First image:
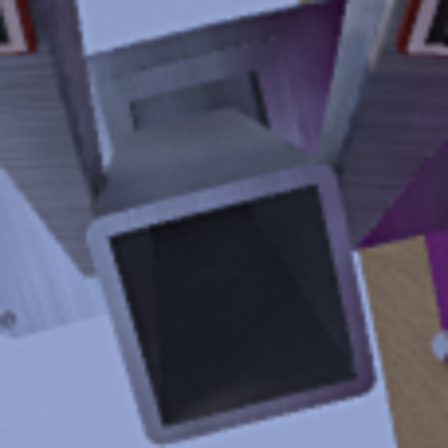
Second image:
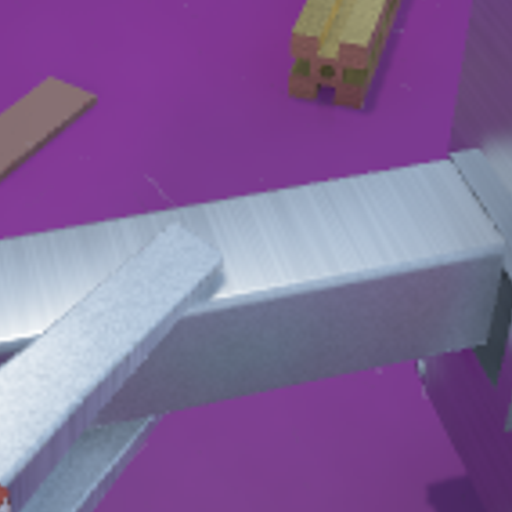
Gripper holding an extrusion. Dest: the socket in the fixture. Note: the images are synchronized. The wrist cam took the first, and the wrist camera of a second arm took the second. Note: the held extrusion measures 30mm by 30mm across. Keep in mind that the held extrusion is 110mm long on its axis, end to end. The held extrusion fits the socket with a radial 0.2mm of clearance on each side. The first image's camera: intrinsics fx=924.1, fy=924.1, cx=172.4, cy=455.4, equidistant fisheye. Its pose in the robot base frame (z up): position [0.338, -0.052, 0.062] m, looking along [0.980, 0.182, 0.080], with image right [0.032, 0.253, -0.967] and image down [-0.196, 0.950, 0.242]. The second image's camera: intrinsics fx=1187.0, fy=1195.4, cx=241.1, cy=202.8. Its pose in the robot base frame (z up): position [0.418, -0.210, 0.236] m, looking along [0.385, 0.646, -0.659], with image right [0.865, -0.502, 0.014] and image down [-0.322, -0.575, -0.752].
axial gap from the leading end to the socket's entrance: 0 mm
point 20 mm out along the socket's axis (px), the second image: x=389, y=309

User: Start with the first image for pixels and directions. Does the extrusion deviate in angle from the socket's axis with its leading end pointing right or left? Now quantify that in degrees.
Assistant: 0°
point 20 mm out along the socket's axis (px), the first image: x=215, y=157
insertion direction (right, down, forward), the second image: [0.96, -0.17, 0.22]
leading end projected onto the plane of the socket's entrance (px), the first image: x=191, y=181
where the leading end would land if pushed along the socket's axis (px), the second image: x=466, y=251

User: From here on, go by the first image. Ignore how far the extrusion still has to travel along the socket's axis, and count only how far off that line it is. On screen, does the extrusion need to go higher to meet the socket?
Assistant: Yes

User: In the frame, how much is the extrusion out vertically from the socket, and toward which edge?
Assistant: 8 mm, toward the bottom edge
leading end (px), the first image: x=191, y=181
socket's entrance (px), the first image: x=208, y=147
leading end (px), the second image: x=466, y=251

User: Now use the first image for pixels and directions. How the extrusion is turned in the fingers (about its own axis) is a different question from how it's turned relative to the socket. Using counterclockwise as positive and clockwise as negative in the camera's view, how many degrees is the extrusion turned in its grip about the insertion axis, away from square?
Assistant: +14°

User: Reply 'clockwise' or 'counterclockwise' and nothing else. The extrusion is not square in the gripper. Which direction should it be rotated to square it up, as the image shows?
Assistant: clockwise
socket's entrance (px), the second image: x=476, y=292
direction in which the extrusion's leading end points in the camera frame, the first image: [-0.03, -0.42, 0.91]
